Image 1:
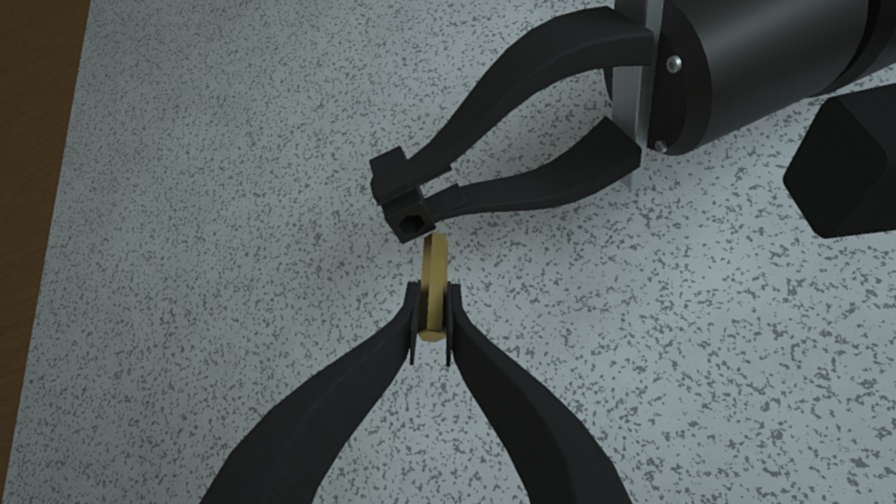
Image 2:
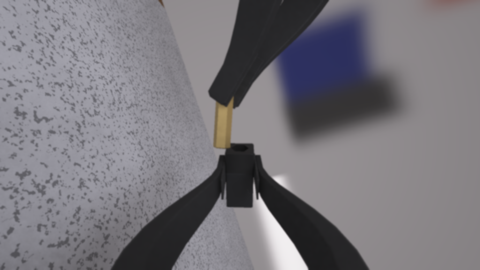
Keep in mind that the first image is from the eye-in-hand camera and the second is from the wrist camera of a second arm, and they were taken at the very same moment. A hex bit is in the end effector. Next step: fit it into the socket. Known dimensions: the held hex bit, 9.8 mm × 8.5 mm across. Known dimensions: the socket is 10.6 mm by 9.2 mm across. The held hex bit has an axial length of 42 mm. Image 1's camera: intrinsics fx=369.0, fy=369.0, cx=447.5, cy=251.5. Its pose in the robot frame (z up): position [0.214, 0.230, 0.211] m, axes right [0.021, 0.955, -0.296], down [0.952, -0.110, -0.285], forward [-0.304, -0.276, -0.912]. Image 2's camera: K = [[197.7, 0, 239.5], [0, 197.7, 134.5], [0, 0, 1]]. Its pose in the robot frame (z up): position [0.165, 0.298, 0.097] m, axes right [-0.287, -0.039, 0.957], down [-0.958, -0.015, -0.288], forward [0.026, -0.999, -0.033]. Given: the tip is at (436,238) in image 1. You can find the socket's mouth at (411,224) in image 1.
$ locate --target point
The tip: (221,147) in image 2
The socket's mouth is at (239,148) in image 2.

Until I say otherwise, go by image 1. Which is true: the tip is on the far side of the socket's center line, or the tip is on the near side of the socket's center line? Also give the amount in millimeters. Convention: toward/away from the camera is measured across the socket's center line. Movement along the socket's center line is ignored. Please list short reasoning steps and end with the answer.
Image 1: tip at (436,238), socket at (411,224)
Image 2: tip at (221,147), socket at (239,148)
Let g be the gap along the axis, d the offset away from image 1's camera, and s the offset to the right in image 1
s ≈ 7.0 mm
In image 1 it looks 8.4 mm out along the axis: 0.71 g + 0.7 d - 0.02 s = 8.4
In image 2 it looks -10.4 mm across the axis (right is positive): -0.99 d - 0.15 s = -10.4
Solving: g = 2.7 mm, d = 9.4 mm
So: 9.4 mm to the far side
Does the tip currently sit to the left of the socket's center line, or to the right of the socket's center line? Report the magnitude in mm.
7.0 mm right
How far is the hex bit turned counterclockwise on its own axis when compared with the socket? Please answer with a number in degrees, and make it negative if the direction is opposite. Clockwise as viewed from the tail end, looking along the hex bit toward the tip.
-2
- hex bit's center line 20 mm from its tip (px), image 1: (434,280)
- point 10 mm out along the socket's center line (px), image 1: (418,243)
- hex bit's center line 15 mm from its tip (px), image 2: (223,121)
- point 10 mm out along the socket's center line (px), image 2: (239,132)
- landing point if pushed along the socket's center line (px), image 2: (221,152)
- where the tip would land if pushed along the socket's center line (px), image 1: (434,234)
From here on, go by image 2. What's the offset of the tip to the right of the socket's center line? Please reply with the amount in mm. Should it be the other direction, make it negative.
-10.7
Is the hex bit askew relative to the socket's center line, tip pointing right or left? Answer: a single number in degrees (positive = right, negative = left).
-5
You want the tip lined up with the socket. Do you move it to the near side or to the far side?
far side
